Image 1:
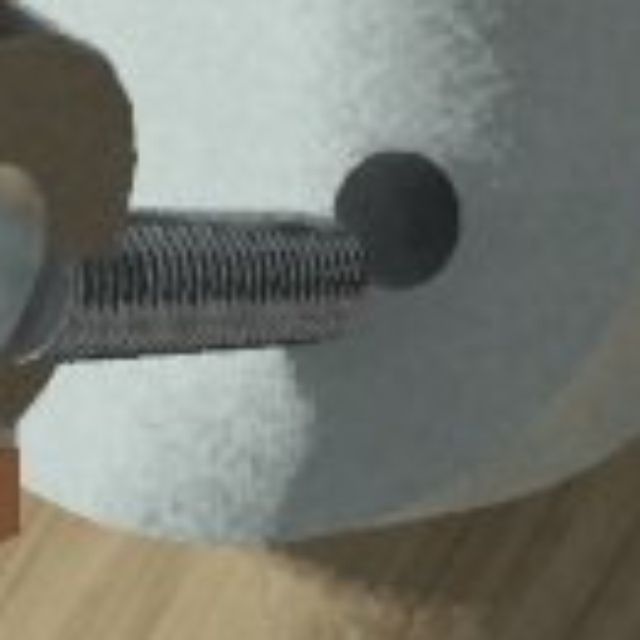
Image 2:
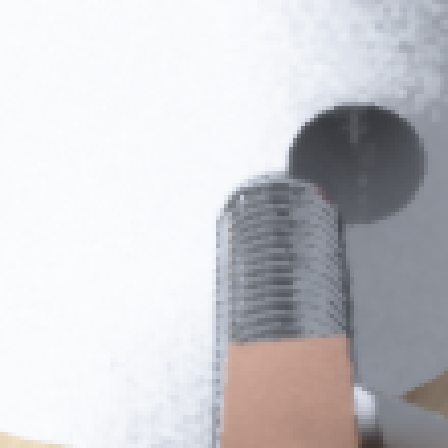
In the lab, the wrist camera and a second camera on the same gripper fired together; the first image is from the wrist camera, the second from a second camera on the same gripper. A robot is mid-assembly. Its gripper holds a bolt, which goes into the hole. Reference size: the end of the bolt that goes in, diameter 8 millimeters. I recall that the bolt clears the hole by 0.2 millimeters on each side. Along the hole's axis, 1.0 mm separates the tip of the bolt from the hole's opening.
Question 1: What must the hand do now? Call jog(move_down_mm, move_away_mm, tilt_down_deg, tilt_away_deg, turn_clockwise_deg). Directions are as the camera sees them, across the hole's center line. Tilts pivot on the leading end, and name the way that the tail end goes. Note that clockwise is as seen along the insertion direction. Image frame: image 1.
jog(-3.6, -4.9, -1, -2, 0)
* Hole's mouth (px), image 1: [395, 220]
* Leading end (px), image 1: [311, 277]
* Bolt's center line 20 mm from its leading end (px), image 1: [134, 282]
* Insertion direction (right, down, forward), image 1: [0.32, 0.02, 0.95]
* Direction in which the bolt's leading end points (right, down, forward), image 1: [0.35, 0.00, 0.94]
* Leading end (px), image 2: [280, 230]
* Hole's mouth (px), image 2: [356, 164]
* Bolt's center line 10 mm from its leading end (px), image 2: [284, 320]
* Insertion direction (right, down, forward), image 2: [0.09, -0.39, 0.92]
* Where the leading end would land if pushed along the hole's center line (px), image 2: [279, 222]
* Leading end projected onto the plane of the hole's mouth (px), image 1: [318, 278]
